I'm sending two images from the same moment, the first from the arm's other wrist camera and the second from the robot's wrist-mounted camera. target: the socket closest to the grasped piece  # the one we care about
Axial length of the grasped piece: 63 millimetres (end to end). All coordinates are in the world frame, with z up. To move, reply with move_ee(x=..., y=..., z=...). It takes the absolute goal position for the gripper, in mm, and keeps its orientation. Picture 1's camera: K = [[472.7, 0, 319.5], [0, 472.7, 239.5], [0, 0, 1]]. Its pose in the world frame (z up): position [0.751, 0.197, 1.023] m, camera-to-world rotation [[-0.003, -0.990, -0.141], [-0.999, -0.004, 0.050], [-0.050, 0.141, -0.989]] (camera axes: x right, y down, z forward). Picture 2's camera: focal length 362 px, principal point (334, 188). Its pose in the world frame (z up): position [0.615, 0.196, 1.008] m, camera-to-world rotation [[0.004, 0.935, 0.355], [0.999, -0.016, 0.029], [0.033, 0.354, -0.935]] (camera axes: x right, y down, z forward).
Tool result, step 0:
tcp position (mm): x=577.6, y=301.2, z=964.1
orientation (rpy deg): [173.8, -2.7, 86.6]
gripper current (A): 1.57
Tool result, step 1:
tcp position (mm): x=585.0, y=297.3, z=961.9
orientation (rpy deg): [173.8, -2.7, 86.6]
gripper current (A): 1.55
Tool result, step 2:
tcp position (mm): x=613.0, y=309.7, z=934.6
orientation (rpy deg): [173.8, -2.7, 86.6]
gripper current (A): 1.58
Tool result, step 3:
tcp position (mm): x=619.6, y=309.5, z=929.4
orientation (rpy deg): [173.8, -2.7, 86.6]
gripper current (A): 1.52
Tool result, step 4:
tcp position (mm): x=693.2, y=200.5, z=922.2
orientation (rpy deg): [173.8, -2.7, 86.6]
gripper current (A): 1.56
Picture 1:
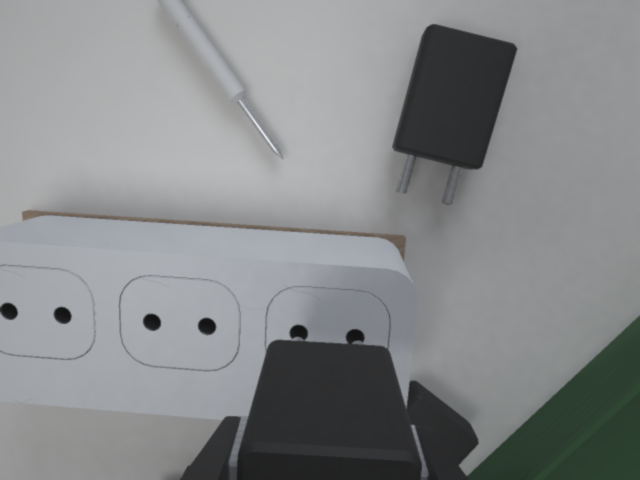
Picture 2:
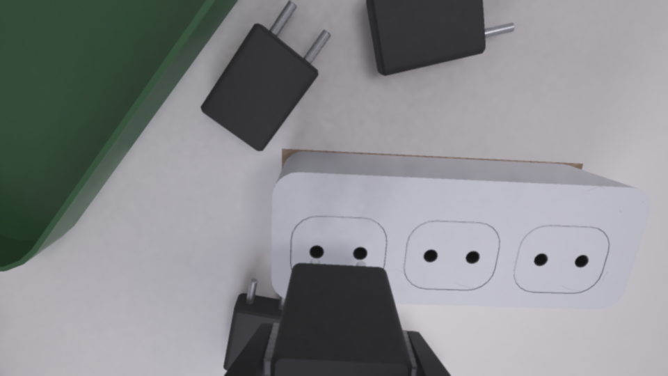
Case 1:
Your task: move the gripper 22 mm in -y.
move_ee(x=693.2, y=178.5, z=922.2)
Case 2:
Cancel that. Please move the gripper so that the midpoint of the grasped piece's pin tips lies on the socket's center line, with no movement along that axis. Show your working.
Now at x=693.2, y=200.5, z=922.2
Move by x=-0.8, y=0.6, z=-0.1
x: 693.2 - 0.8 = 692.4
y: 200.5 + 0.6 = 201.1
z: 922.2 - 0.1 = 922.1
Answer: move_ee(x=692.4, y=201.1, z=922.1)
